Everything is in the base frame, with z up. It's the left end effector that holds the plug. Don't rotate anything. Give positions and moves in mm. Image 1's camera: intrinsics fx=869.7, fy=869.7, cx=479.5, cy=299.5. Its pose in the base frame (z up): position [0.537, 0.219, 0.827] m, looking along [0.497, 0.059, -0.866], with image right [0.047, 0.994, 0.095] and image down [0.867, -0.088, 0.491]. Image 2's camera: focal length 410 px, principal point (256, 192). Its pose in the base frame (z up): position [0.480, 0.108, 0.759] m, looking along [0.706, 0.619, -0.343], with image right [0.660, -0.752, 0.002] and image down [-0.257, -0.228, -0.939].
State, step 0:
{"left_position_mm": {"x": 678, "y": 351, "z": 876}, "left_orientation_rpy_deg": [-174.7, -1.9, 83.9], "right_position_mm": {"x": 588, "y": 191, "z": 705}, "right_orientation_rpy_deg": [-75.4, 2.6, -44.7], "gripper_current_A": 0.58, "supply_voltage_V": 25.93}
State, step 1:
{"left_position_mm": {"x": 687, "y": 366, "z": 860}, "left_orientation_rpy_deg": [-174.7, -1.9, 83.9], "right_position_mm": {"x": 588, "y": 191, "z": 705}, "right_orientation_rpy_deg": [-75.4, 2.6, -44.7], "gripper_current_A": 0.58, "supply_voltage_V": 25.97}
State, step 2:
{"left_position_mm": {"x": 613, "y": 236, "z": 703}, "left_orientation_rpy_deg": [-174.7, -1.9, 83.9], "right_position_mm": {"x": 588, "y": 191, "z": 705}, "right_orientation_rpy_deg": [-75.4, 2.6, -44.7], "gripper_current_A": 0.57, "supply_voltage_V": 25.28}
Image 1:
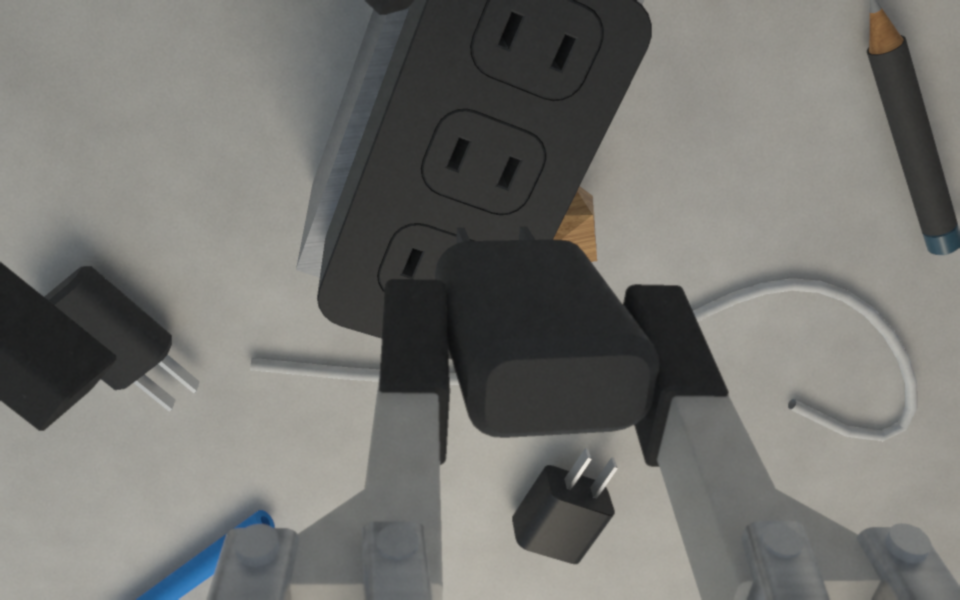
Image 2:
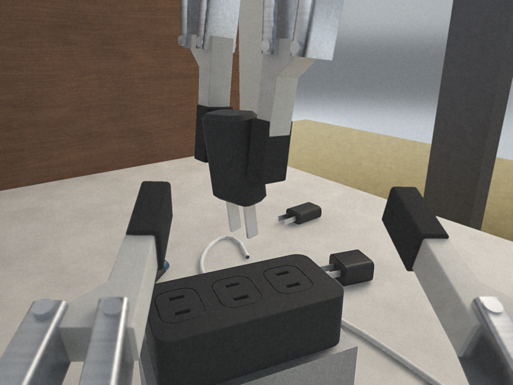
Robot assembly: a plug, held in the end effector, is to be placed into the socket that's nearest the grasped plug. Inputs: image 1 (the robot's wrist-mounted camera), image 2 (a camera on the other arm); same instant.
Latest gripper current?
0.57 A
